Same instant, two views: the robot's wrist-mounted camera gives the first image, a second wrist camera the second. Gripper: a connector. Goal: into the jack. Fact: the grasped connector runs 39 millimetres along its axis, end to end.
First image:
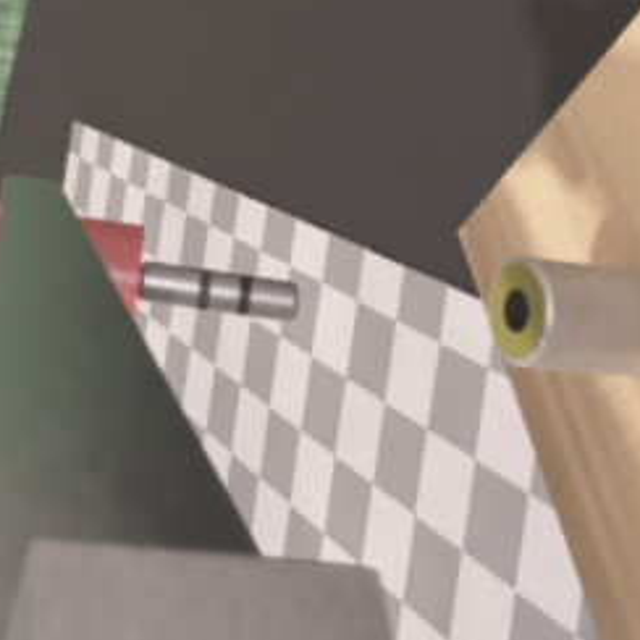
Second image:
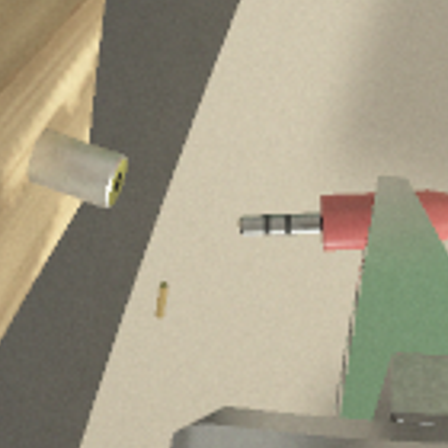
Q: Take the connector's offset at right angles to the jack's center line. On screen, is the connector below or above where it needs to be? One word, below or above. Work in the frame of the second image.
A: below
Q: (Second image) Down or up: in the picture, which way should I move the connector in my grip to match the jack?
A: up
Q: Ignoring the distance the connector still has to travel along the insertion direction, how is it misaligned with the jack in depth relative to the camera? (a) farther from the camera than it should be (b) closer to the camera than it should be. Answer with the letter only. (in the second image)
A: b
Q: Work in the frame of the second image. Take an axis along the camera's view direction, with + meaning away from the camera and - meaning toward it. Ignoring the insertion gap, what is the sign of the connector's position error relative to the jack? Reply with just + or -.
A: -
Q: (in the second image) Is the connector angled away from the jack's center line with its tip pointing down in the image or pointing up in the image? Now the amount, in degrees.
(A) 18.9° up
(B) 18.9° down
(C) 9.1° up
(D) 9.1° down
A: B
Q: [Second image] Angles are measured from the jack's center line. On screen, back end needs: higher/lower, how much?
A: Lower, 18.9°
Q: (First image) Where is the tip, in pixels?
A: (296, 302)
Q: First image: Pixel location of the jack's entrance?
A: (516, 310)
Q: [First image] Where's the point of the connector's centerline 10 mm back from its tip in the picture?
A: (182, 286)
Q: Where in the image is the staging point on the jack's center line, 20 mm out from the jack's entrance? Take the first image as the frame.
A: (318, 290)
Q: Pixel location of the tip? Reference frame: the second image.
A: (239, 226)
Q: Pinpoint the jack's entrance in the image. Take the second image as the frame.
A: (117, 182)
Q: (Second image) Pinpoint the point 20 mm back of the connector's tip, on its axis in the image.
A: (357, 221)
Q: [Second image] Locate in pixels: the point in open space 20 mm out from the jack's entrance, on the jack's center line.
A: (227, 217)
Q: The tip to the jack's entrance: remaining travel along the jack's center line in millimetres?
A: 22 mm
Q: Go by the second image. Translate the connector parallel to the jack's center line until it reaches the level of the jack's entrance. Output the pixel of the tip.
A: (114, 186)
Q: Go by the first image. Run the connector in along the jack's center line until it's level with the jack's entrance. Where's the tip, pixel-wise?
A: (520, 324)
